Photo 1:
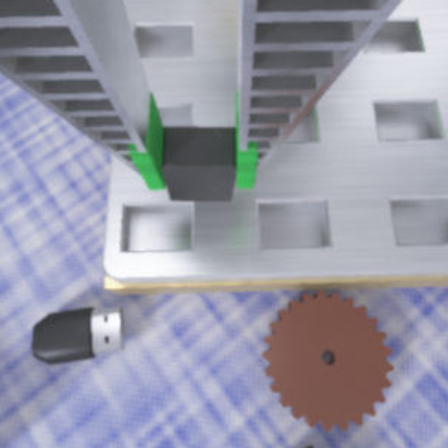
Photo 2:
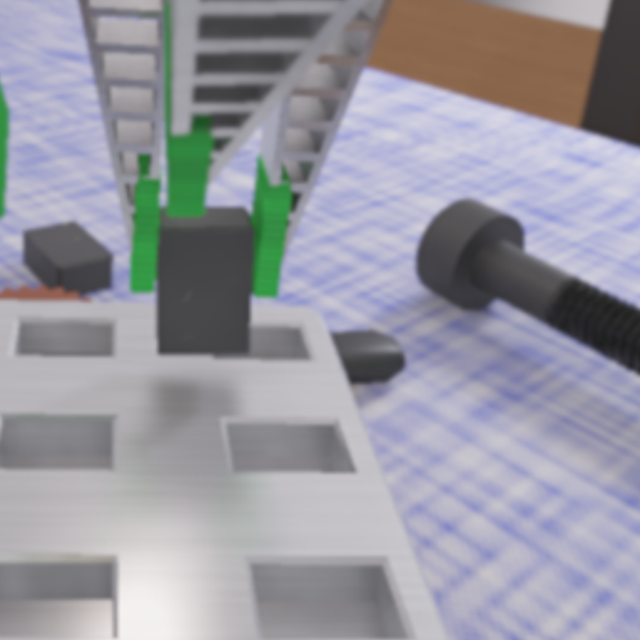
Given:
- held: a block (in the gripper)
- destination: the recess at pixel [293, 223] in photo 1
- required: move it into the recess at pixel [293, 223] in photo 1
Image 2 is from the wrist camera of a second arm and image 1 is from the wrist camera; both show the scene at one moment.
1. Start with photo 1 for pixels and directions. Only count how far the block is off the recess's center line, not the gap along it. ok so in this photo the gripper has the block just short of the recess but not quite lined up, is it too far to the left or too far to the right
too far to the left
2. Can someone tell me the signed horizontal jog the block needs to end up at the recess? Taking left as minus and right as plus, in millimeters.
+36.4 mm
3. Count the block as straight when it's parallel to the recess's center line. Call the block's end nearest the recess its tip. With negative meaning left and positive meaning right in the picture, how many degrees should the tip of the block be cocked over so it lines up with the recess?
2.7°
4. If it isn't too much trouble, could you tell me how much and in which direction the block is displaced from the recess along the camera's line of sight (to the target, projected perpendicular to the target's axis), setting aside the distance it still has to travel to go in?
7.8 mm away from the camera
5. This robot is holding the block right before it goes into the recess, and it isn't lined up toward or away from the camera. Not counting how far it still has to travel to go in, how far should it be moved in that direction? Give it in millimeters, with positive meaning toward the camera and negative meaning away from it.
+7.8 mm
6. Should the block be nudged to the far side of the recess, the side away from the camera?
No
